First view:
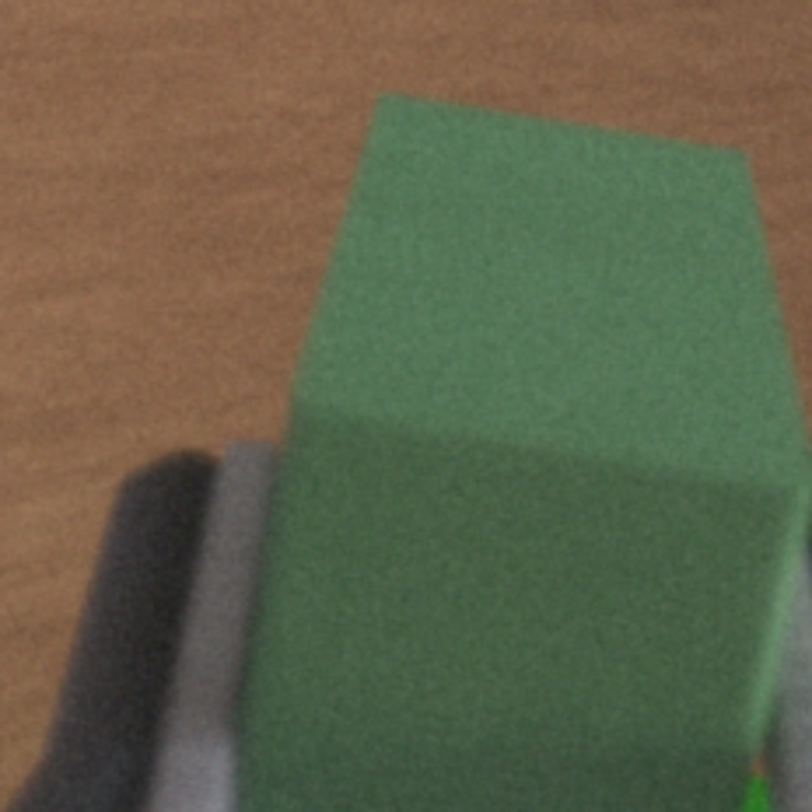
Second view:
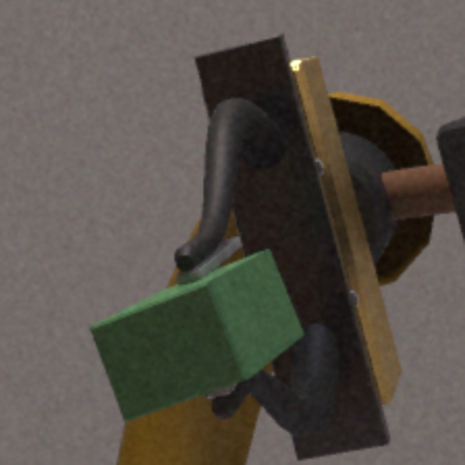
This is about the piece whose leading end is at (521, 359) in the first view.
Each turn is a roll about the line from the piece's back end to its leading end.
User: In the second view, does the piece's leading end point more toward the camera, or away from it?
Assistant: toward
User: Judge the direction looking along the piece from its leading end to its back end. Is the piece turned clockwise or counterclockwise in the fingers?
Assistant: counterclockwise
